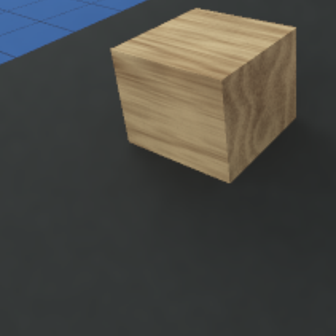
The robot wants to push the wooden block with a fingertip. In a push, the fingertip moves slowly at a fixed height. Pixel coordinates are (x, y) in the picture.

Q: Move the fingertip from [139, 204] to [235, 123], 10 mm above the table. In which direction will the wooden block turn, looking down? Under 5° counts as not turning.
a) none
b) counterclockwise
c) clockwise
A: b
